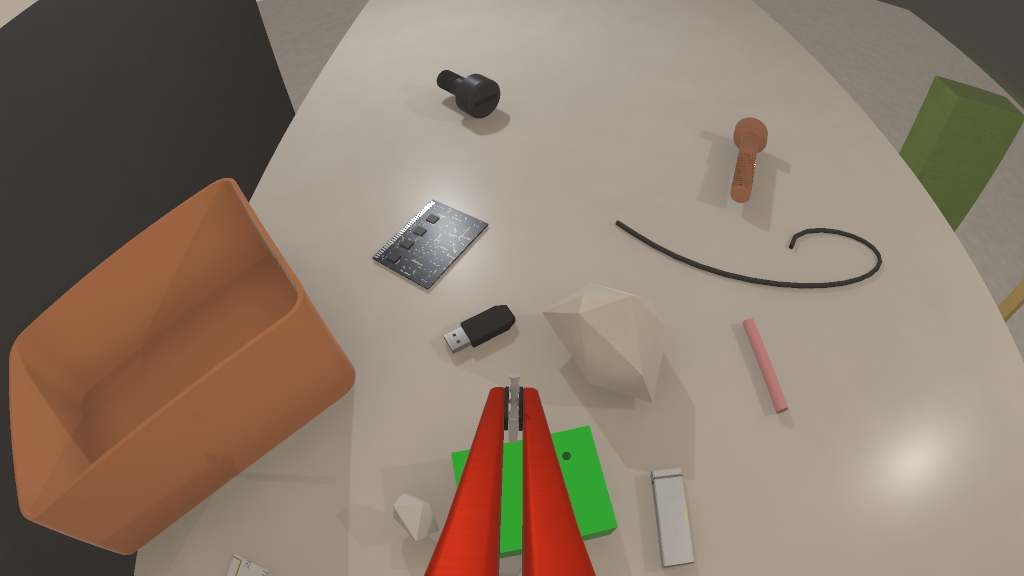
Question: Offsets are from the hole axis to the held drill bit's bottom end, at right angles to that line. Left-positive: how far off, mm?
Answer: 23.1 mm
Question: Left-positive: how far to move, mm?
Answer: -23.1 mm
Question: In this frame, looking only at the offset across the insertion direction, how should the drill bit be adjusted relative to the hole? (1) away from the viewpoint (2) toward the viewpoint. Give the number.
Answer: 1
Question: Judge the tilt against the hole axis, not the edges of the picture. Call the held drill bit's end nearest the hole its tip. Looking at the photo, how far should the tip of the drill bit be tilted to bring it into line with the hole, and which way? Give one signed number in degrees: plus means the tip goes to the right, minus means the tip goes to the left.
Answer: 3°
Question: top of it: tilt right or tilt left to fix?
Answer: left
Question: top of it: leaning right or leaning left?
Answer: right
